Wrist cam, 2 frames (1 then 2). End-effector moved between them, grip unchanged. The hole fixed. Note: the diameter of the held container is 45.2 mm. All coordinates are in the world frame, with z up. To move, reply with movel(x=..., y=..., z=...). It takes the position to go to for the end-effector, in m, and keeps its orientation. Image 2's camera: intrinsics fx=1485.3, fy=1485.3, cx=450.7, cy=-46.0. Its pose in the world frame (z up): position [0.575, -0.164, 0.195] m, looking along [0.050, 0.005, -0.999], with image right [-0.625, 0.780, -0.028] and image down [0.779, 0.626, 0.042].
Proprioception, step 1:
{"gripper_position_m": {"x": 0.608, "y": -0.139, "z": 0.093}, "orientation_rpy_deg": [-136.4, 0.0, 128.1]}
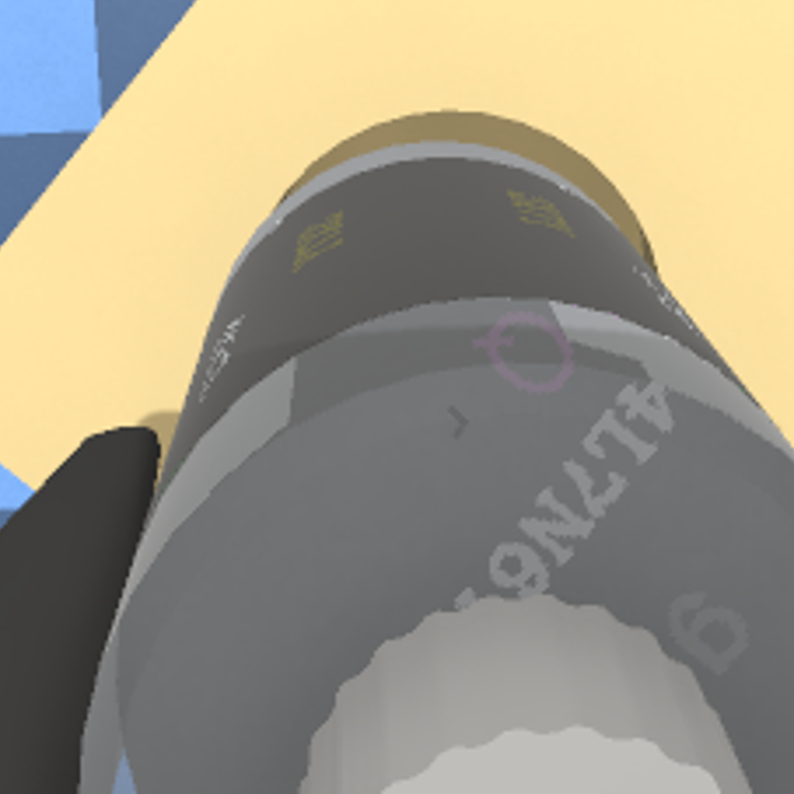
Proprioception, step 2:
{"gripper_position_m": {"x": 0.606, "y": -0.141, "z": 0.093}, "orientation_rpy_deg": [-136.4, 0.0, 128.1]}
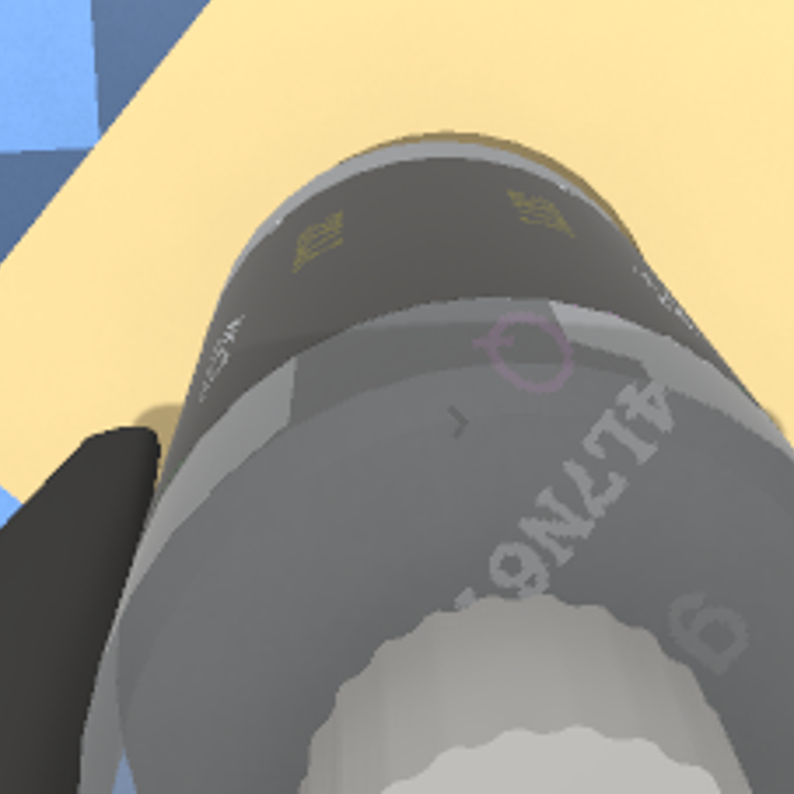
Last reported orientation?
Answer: [-136.4, 0.0, 128.1]

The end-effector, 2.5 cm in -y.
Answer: movel(x=0.606, y=-0.166, z=0.093)

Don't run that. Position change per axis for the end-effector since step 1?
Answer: {"x": -0.002, "y": -0.002, "z": 0.000}
